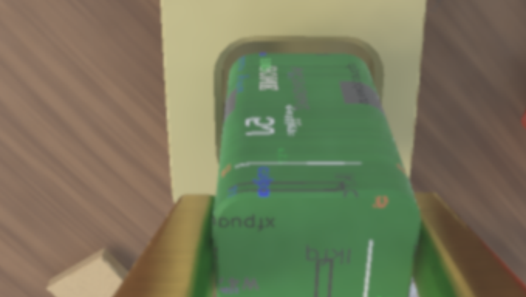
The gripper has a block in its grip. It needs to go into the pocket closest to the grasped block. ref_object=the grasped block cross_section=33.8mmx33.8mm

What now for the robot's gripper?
It's lined up and straight, so guide it straight in.
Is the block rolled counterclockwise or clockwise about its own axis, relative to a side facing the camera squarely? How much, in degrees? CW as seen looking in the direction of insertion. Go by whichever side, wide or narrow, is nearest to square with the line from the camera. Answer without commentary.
clockwise, 7 deg
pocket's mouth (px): (298, 115)
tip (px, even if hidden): (298, 116)
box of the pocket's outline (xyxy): [220, 43, 378, 180]
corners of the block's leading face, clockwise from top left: (231, 55), (367, 55), (359, 172), (234, 173)
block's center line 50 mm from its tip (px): (311, 235)
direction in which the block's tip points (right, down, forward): [0.00, -0.38, 0.93]
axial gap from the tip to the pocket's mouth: 3 mm
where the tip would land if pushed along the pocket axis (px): (298, 111)
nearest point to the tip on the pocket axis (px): (298, 120)
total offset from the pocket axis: 1 mm
